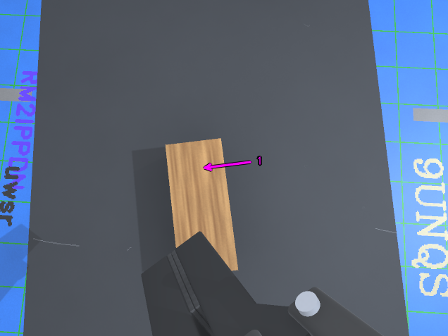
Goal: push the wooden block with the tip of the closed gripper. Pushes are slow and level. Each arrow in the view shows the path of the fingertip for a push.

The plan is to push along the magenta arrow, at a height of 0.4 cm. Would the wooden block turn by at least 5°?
Yes
